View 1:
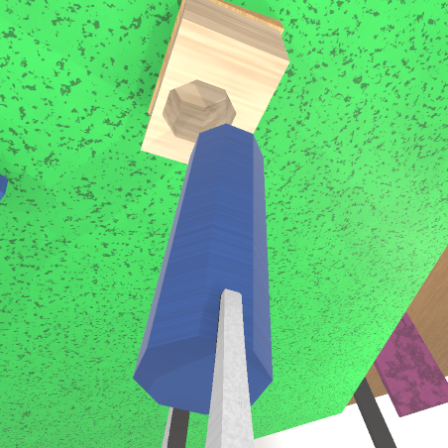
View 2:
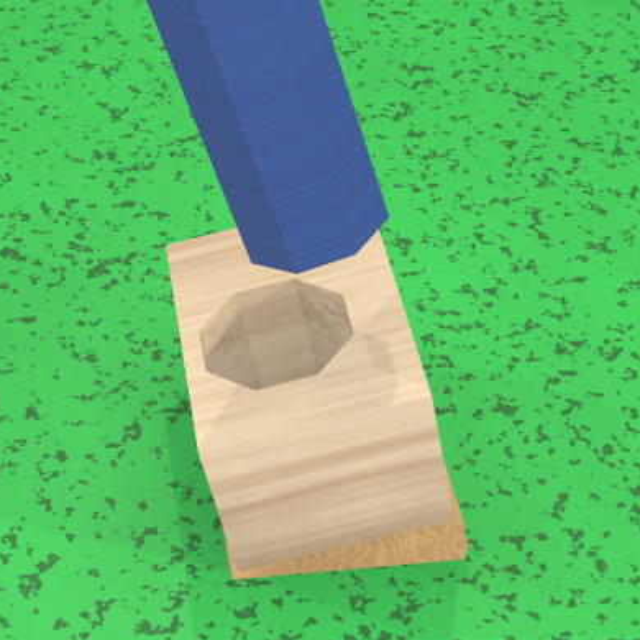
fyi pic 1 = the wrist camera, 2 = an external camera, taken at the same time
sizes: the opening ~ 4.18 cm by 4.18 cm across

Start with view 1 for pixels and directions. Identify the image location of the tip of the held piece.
(226, 156)
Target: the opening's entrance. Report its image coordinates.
(199, 114)
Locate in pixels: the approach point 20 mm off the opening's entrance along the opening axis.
(197, 132)
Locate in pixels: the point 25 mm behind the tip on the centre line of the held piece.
(224, 181)
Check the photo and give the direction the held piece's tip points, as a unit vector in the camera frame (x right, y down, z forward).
[0.01, -0.55, 0.83]
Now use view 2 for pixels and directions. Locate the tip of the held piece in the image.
(315, 223)
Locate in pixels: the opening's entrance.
(275, 332)
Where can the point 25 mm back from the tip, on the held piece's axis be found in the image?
(287, 147)
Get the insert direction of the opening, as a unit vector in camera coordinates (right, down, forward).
[0.21, 0.70, 0.68]
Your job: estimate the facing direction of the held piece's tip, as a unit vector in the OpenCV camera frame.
[0.31, 0.72, 0.62]
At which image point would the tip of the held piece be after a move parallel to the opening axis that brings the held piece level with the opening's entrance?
(337, 318)
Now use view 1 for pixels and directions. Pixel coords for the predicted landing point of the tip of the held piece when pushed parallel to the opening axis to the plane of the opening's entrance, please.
(226, 124)
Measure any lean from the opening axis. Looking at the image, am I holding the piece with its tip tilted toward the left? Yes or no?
No
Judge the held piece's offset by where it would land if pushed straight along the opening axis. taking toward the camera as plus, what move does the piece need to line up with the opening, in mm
+6.3 mm
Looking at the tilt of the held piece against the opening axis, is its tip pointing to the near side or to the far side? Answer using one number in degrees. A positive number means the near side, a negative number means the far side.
-5
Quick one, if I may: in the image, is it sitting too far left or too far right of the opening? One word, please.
right
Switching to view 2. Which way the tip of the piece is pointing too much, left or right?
It points too much to the right.
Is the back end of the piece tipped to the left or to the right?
left
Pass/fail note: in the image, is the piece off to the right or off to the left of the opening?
Off to the right
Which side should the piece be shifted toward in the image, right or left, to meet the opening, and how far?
Left, 17.8 mm
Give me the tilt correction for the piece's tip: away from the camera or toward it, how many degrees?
Away from the camera, 4°
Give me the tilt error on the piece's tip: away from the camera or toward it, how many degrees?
Toward the camera, 4°
